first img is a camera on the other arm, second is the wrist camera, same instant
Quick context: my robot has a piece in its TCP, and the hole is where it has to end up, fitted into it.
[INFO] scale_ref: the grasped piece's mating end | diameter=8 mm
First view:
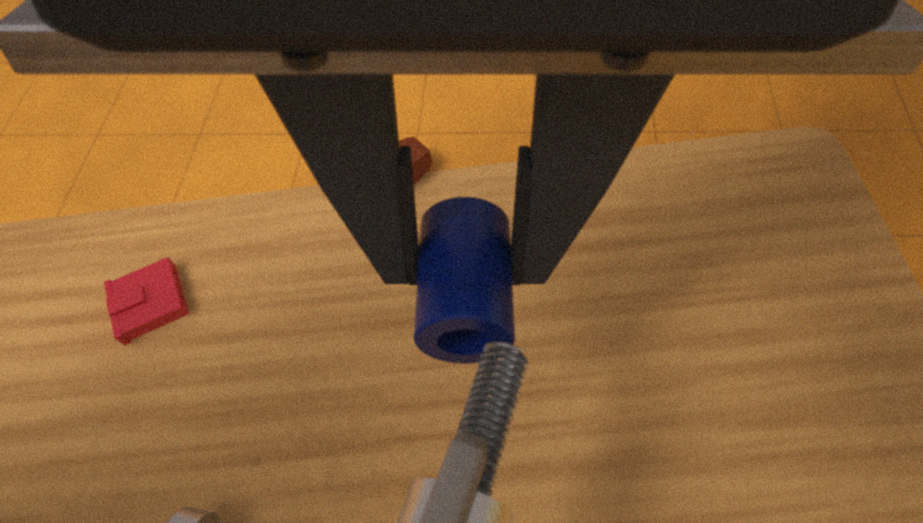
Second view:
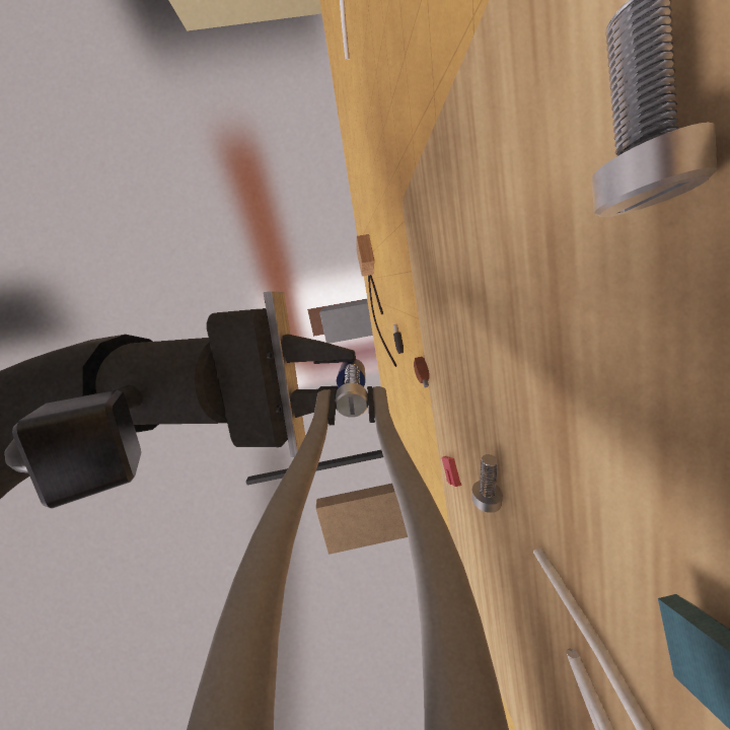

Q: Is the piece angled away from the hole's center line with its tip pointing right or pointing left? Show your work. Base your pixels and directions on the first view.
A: Tip at [507, 353]
10 mm back along its center line: [490, 409]
If it were straight, that would be at [509, 412]
The difference has a component of 19.6 px left
At about 6.53 px/mm, that's 19.6 / 6.53 = 3.0 mm
Its tail end leans asin(3.0 / 10) = 17° that way, so its tip points right
Answer: Right
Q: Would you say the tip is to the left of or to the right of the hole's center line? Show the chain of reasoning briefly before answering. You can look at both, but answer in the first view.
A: Tip at [507, 353], hole at [464, 342]
Gap along the axis ≈ 1.2 mm
Pushed straight in, it lands at [506, 346]
Its miss has a component of 42.5 px right
Scale that way ≈ 6.14 px/mm
Offset = 42.5 / 6.14 = 6.9 mm
Answer: Right
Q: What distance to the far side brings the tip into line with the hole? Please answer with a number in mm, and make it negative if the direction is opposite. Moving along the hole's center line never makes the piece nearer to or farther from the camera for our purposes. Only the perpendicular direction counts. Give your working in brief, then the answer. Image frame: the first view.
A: The first view: tip at [507, 353], hole at [464, 342]
The second view: tip at [352, 369], hole at [350, 381]
Let g be the gap along the axis, d the offset away from the first view's camera, and s the offset to the right in the first view
s ≈ 6.9 mm
In the first view it looks 1.7 mm out along the axis: 0.89 g + 0.46 d - 0.02 s = 1.7
In the second view it looks -0.3 mm across the axis (right is positive): 0.96 d - 0.28 s = -0.3
Solving: g = 1.2 mm, d = 1.7 mm
Answer: -1.7
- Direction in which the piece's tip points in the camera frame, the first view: [0.30, -0.79, 0.54]
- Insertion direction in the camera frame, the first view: [0.00, -0.82, 0.57]
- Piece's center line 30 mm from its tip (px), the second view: [351, 404]
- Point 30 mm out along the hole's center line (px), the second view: [347, 400]
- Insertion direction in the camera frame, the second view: [-0.01, -0.23, 0.97]
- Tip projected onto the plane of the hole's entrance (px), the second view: [352, 369]
